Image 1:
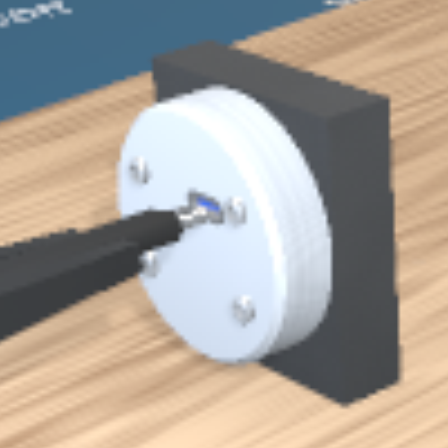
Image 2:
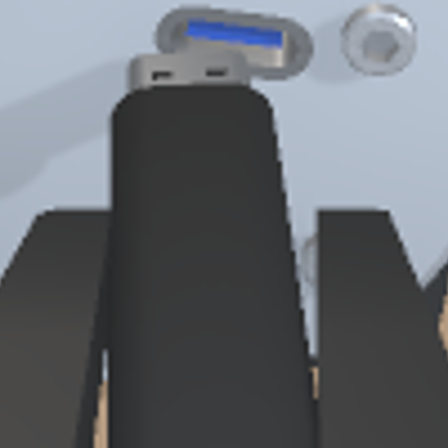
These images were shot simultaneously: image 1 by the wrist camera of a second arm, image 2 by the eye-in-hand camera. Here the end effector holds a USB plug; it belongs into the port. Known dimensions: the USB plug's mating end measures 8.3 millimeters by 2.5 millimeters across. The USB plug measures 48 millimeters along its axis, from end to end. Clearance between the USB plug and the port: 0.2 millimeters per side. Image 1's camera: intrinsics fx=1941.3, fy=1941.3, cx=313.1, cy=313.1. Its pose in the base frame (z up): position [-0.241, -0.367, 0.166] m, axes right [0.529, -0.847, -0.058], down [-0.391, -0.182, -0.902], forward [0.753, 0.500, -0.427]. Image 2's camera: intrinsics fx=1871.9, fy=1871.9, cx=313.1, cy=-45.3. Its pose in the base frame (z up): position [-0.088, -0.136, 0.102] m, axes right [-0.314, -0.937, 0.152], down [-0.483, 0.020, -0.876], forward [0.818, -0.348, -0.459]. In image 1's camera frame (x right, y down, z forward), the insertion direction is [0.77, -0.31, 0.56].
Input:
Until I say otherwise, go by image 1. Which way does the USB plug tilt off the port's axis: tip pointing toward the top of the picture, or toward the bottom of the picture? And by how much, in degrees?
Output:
0°
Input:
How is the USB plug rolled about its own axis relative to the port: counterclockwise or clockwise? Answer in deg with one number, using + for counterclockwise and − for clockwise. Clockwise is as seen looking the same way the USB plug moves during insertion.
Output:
+9
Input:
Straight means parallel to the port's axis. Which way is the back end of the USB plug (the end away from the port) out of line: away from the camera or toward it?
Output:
Toward it
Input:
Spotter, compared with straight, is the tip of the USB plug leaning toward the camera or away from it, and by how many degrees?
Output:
Away from the camera, 5°
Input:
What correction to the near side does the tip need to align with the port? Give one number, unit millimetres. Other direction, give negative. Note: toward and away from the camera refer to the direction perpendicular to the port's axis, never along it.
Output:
+4
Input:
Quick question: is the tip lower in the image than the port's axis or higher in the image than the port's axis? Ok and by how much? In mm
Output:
0 mm
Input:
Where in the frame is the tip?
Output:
(194, 214)
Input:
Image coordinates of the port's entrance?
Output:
(205, 207)
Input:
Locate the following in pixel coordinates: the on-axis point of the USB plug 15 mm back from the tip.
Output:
(129, 236)
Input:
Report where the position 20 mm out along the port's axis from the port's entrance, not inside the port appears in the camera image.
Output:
(112, 240)
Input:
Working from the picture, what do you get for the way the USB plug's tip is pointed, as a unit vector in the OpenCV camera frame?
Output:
[0.71, -0.29, 0.64]
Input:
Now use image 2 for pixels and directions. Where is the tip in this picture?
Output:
(187, 66)
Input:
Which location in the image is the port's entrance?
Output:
(234, 43)
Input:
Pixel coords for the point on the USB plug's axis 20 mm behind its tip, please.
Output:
(200, 230)
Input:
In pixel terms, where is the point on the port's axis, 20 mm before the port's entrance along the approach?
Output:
(223, 214)
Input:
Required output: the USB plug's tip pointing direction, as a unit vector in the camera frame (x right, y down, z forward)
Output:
[-0.10, -0.43, 0.90]
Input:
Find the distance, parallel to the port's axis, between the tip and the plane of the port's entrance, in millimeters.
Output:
1 mm
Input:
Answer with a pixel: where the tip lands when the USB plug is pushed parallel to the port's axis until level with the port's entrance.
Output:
(188, 62)
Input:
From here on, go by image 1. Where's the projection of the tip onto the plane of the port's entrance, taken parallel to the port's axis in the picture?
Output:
(196, 213)
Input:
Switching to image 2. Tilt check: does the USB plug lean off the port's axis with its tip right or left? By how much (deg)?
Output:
5° left
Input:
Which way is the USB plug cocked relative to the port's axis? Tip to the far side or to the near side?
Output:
Far side
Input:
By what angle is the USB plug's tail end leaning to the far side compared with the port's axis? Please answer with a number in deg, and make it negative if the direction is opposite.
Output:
-2
